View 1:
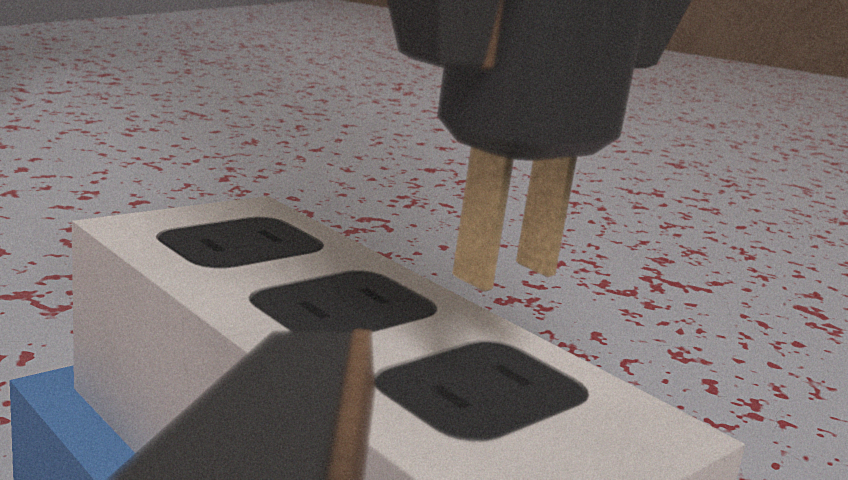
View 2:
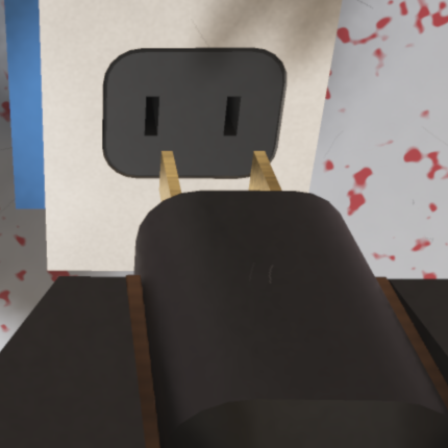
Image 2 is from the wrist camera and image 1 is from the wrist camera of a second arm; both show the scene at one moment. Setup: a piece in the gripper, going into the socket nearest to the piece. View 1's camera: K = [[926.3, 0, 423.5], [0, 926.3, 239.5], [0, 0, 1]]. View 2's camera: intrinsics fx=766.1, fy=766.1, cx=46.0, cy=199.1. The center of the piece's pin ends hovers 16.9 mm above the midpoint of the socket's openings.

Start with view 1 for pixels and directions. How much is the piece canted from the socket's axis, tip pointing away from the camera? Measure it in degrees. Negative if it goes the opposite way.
-0.7
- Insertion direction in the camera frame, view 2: [0.05, -0.52, 0.85]
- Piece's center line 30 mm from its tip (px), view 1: (540, 60)
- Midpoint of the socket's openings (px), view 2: (191, 116)
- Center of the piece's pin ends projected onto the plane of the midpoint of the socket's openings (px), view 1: (487, 385)

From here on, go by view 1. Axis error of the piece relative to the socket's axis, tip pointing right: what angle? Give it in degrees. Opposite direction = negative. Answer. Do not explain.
-0.7
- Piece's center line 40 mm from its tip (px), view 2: (271, 370)
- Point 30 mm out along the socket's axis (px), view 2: (217, 216)
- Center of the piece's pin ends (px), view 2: (210, 169)
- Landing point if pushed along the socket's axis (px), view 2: (196, 118)
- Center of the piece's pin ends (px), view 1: (504, 276)
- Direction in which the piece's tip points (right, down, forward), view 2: [0.04, -0.52, 0.85]

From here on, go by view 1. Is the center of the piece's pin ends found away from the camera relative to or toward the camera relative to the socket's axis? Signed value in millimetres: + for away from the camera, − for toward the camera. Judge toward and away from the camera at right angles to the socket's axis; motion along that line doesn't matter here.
0
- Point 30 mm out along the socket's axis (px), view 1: (511, 186)
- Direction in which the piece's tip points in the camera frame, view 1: [-0.13, 0.94, 0.32]
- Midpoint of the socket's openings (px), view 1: (482, 385)

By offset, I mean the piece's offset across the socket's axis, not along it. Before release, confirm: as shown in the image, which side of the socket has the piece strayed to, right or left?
Right

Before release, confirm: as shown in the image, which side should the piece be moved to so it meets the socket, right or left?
Left

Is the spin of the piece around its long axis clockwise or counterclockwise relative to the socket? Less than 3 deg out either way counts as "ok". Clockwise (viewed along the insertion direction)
ok

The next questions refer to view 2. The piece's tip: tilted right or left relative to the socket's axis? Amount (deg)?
Left, 1.0 deg
